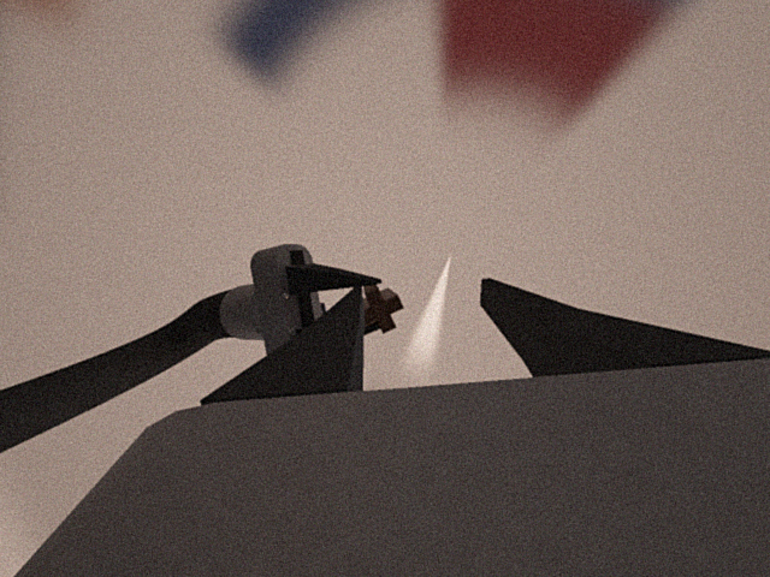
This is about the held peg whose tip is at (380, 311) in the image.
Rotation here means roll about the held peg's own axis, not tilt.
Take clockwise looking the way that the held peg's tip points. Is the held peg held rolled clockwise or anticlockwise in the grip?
Clockwise
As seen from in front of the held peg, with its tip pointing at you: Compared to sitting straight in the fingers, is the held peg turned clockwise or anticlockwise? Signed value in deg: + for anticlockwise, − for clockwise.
16
